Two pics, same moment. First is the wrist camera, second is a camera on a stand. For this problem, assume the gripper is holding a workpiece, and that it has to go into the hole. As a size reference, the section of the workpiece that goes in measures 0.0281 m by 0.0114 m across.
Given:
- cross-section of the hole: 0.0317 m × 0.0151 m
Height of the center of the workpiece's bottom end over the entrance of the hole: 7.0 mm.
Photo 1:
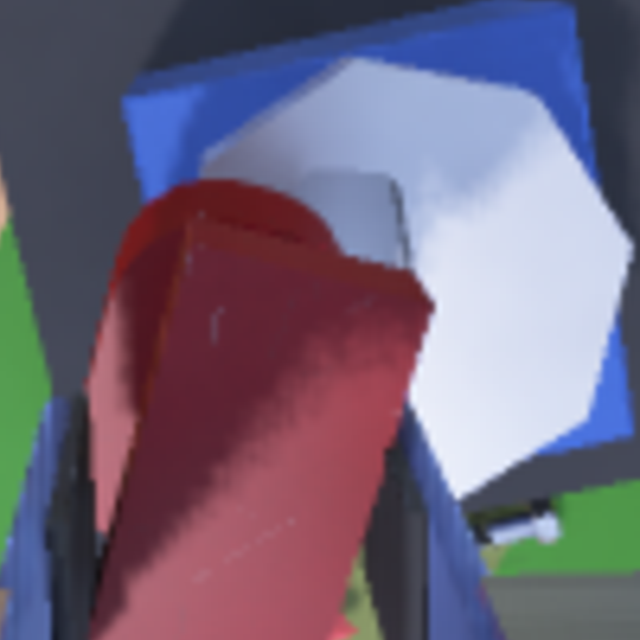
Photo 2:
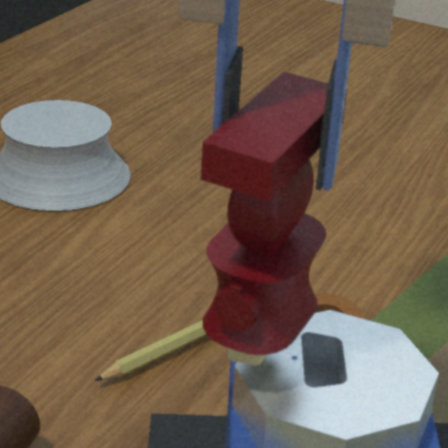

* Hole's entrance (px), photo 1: [363, 266]
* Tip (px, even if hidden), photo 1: [213, 314]
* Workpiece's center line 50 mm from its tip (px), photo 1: [221, 422]
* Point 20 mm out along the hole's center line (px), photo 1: [377, 292]
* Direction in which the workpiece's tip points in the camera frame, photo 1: [0.01, -0.29, 0.96]
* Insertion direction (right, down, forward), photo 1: [0.03, -0.25, 0.97]
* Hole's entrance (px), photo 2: [323, 359]
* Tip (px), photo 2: [258, 342]
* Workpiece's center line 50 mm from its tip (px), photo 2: [269, 222]
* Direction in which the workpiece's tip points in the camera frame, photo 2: [-0.09, 0.85, 0.52]
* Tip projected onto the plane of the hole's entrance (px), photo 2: [257, 359]
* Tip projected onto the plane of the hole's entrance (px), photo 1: [213, 304]
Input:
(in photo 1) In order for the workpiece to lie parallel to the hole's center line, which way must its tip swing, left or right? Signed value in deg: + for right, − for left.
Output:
1
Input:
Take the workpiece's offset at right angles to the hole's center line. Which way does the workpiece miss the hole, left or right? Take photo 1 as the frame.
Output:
left
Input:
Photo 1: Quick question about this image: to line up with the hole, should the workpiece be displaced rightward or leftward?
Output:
It should be displaced rightward.
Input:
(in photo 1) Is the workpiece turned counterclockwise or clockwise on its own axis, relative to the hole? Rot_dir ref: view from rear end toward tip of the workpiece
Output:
Clockwise
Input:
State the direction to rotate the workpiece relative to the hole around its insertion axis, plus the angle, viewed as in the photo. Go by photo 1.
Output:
counterclockwise, 26°
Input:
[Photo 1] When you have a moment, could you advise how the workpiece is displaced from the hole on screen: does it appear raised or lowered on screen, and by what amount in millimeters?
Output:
Lowered, 6.2 mm
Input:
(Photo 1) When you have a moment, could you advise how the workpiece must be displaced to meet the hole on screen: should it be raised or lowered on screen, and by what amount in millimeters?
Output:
Raised, 6.2 mm
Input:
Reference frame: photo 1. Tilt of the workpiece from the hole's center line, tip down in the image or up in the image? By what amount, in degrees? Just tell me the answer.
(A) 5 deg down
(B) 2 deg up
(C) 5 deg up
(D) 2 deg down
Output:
B
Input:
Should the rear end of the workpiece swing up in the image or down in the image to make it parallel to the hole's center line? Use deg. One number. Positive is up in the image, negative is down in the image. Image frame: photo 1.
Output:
2
